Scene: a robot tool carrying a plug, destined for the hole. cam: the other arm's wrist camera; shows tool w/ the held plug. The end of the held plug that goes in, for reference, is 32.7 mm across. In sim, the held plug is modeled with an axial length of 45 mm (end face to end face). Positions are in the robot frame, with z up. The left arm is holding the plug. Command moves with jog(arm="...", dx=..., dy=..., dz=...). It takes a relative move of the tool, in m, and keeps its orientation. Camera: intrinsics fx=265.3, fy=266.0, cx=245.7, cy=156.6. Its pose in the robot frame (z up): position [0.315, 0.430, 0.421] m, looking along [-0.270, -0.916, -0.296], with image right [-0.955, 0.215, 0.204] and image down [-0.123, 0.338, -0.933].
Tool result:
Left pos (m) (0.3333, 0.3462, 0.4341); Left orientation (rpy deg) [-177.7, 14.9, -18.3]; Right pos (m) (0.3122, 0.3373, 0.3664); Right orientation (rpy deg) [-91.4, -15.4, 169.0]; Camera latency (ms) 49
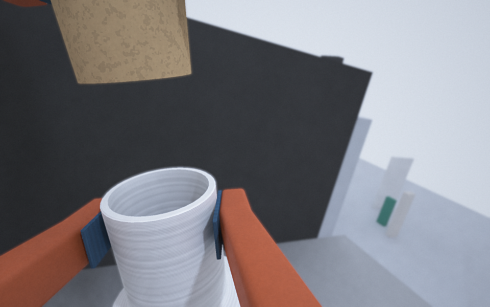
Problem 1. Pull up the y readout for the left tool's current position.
0.3462 m
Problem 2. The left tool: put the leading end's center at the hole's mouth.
jog(arm="left", dx=-0.0099, dy=-0.0001, dz=-0.0354)
